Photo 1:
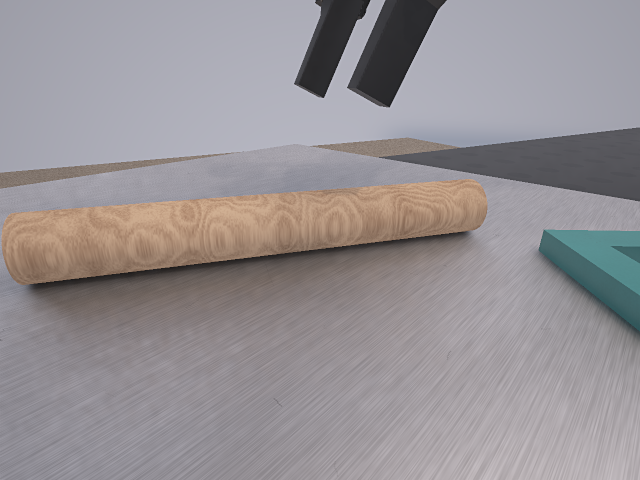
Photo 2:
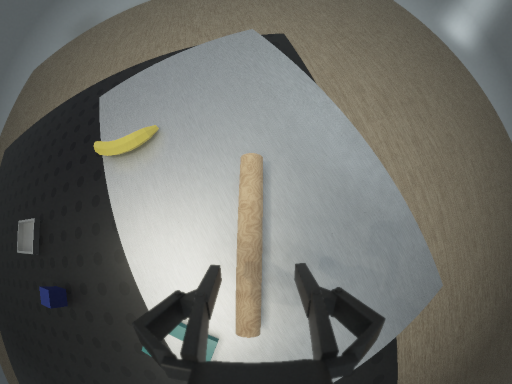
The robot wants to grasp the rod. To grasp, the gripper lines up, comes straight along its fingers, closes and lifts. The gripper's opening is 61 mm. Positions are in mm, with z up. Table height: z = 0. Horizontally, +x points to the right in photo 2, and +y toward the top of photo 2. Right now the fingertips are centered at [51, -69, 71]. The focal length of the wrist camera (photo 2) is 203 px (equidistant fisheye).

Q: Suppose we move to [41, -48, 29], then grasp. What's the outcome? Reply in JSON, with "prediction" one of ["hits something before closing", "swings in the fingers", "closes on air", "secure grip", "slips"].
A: {"prediction": "slips"}

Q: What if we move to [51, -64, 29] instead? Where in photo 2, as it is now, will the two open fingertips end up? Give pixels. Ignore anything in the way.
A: [228, 264] and [287, 263]

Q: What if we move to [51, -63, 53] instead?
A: [224, 264] and [291, 263]
